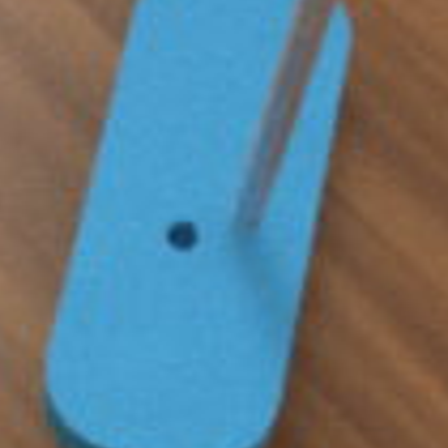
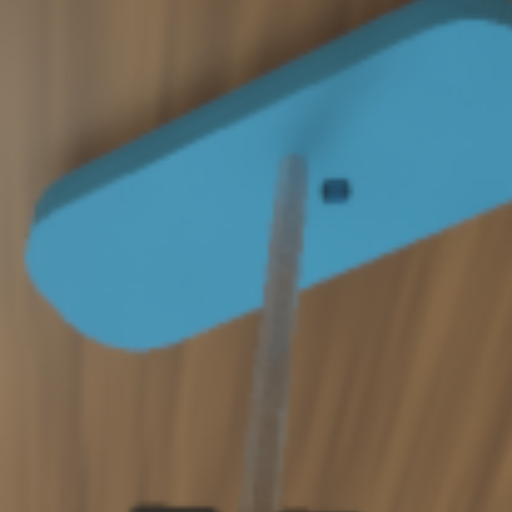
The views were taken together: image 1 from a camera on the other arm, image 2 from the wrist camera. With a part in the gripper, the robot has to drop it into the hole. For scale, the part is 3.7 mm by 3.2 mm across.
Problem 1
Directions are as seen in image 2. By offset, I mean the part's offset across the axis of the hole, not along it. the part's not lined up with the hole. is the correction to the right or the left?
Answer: to the right
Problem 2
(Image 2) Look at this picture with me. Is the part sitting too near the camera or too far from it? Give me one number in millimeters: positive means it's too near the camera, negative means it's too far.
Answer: +4 mm
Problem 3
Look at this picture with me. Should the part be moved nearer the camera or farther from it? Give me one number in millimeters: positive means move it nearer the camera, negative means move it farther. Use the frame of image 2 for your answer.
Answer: -4 mm
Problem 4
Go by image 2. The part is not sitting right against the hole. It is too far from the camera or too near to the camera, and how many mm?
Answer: Too near to the camera, by 4 mm.
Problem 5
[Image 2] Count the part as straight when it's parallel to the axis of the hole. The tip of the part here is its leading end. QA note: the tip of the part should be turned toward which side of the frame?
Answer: Left
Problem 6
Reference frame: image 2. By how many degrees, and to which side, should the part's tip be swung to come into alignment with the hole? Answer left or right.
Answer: 4 degrees, left
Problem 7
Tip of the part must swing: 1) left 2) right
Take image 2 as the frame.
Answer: 1
